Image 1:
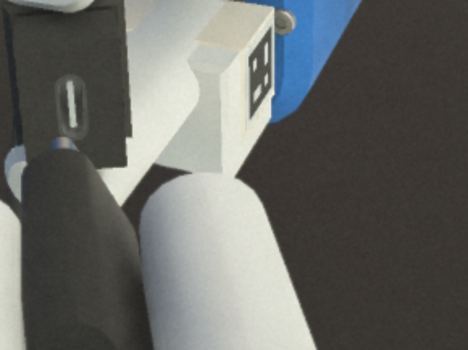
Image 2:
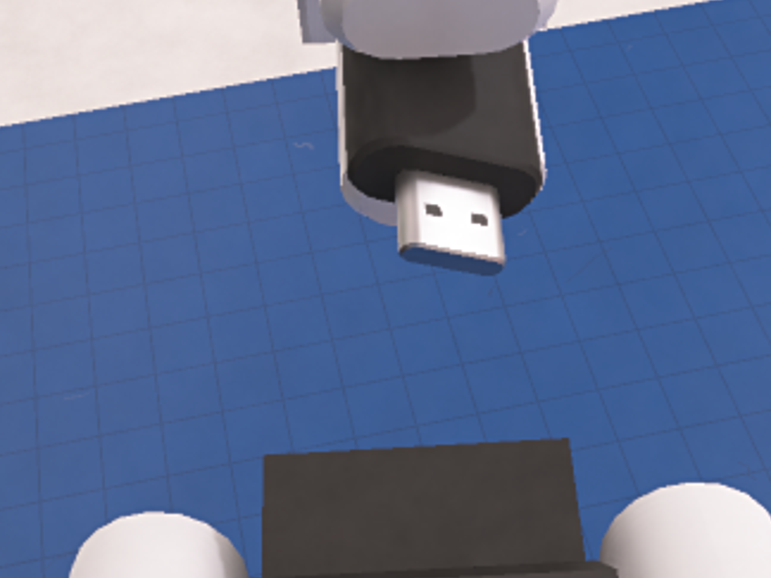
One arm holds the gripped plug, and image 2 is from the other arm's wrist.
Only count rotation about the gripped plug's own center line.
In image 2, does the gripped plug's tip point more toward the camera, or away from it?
Toward
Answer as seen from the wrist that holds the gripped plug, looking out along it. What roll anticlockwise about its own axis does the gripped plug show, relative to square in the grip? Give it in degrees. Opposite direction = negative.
+24
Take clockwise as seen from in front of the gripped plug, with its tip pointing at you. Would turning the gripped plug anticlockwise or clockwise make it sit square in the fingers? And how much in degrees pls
Anticlockwise, 24°
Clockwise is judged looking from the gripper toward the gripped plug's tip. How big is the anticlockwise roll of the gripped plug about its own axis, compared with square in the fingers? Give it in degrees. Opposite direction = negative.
+24
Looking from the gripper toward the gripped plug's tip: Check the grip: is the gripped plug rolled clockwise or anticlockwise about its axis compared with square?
Anticlockwise
